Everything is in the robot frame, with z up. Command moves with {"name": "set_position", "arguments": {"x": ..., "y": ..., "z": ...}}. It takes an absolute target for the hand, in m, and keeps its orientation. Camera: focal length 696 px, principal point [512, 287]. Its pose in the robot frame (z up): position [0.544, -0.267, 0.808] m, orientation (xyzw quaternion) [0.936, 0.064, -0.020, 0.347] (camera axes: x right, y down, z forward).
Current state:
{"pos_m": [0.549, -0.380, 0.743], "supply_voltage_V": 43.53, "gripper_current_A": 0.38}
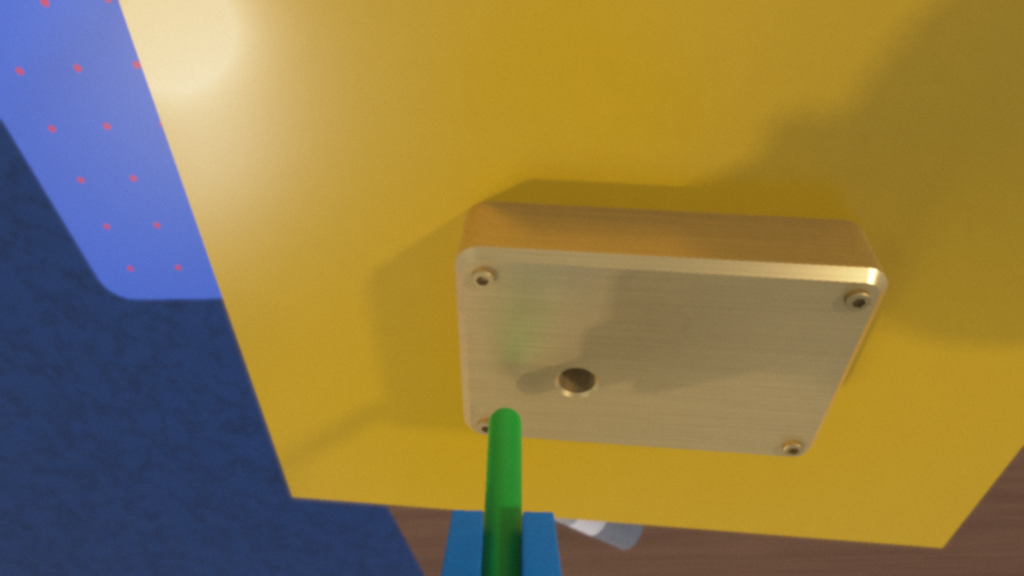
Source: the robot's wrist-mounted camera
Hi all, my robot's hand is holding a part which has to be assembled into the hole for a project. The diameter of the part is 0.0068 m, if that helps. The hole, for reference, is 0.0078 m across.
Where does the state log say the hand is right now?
[0.549, -0.380, 0.743]

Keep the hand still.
{"name": "set_position", "arguments": {"x": 0.549, "y": -0.380, "z": 0.743}}
